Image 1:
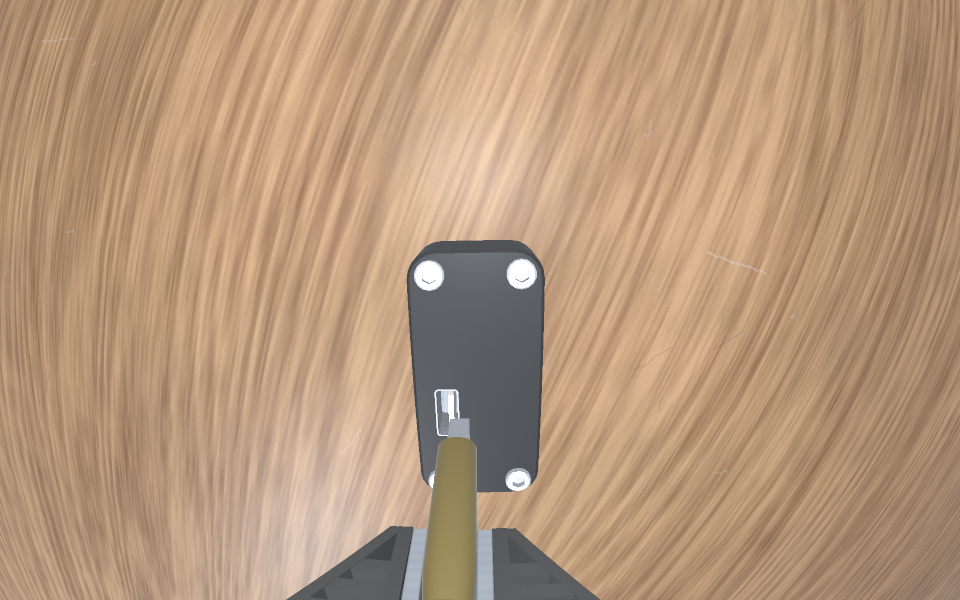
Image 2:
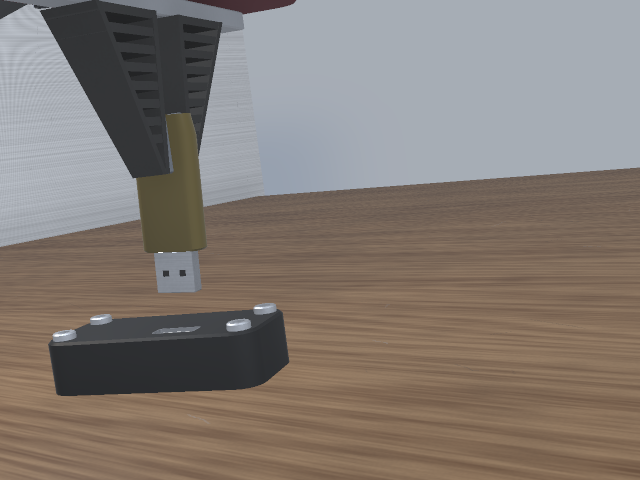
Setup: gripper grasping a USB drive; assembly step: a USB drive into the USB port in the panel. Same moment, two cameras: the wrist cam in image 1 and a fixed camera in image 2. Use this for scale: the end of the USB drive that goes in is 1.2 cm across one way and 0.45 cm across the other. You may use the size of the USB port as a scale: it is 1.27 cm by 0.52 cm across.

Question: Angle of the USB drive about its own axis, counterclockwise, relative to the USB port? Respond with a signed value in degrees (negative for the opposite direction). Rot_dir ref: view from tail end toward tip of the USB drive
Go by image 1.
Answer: -1

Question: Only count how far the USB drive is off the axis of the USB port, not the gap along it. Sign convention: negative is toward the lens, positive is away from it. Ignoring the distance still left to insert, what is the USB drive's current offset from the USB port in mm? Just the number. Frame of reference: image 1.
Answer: 0.7

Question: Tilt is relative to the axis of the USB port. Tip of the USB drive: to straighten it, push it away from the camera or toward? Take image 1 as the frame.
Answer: Away

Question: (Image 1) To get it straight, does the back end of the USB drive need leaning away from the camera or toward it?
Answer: Toward the camera

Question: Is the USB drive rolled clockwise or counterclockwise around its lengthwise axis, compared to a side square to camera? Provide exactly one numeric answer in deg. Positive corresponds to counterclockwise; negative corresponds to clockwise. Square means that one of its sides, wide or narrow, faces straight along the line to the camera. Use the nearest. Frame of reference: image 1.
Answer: 4
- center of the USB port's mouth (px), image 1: [447, 413]
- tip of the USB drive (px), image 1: [460, 439]
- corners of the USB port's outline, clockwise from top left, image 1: [435, 390], [456, 390], [458, 434], [438, 434]
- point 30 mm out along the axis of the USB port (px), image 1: [437, 487]
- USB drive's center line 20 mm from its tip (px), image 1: [456, 497]
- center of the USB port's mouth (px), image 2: [176, 330]
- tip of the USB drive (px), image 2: [179, 291]
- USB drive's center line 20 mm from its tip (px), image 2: [172, 222]
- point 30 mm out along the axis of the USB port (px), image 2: [160, 226]
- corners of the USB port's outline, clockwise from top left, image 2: [152, 333], [160, 329], [200, 326], [192, 331]
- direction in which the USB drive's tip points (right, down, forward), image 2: [0.08, 0.99, 0.13]
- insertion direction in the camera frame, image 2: [0.13, 0.99, 0.12]
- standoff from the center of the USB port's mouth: 10.5 mm
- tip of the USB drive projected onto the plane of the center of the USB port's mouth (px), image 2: [185, 327]
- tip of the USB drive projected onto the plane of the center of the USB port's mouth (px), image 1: [461, 417]
